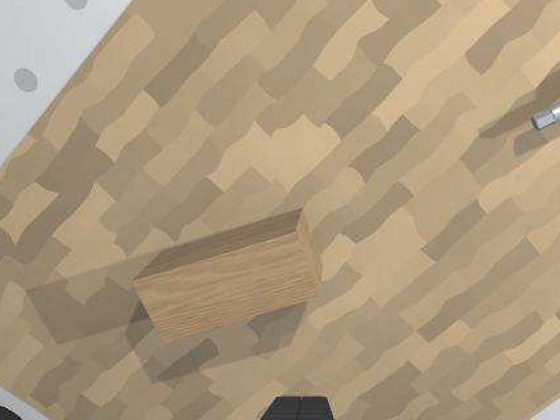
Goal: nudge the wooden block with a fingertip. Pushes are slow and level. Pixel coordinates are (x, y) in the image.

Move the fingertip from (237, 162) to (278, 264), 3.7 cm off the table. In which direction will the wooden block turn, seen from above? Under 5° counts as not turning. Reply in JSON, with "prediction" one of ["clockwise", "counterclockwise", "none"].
{"prediction": "clockwise"}
